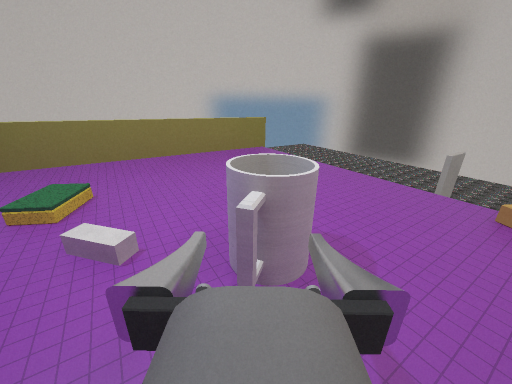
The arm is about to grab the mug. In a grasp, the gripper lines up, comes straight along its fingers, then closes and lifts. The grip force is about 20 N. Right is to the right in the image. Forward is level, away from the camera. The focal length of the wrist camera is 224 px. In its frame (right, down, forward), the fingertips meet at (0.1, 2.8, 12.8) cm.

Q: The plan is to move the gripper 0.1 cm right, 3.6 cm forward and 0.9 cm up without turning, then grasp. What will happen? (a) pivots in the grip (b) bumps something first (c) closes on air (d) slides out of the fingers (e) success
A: e

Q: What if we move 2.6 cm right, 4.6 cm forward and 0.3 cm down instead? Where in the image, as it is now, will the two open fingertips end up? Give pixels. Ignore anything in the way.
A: (252, 209) and (328, 210)

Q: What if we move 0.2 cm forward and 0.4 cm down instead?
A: (207, 243) and (307, 245)
